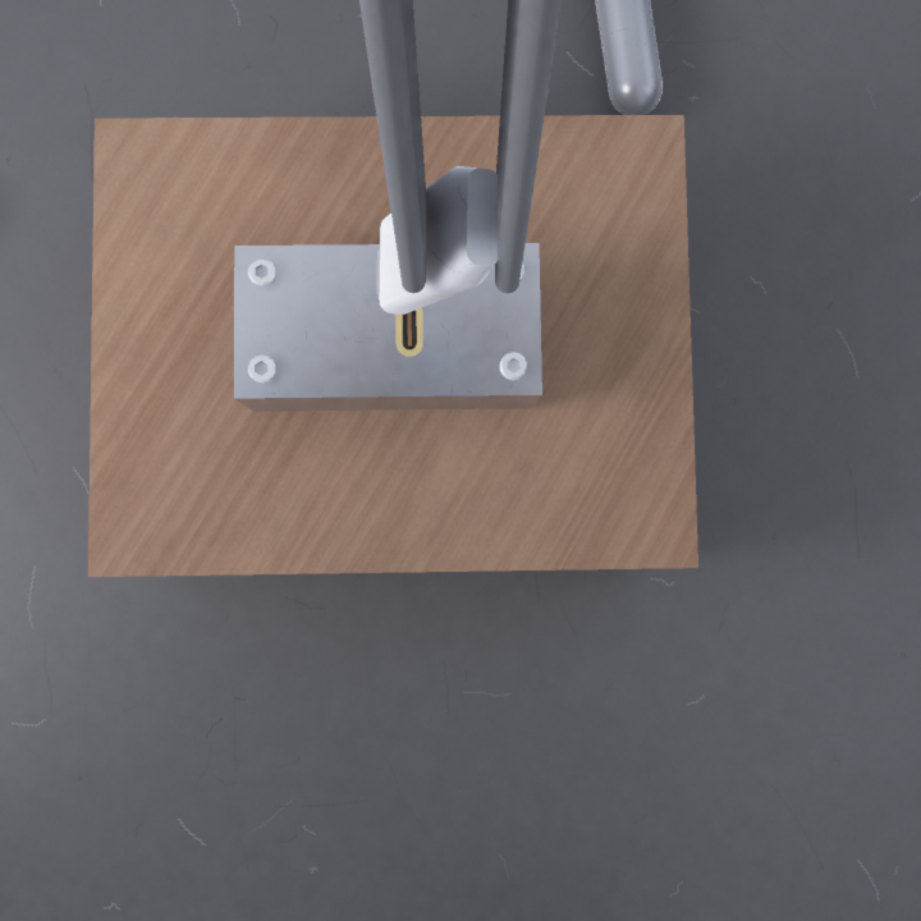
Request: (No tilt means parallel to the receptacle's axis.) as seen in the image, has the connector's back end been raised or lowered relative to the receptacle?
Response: it's been lowered.

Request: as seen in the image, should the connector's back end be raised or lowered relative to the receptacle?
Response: it should be raised.

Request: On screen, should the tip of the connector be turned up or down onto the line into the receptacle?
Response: down

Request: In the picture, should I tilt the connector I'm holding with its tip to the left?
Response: No

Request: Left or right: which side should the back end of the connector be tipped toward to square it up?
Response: Left

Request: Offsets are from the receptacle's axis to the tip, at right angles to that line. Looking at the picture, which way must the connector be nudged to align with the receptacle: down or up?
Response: Down

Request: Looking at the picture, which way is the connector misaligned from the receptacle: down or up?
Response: Up

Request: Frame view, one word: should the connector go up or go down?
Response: down

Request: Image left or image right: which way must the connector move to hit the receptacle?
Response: Image right

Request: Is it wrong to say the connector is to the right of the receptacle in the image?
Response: Yes

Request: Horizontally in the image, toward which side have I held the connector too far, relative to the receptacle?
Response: The left.
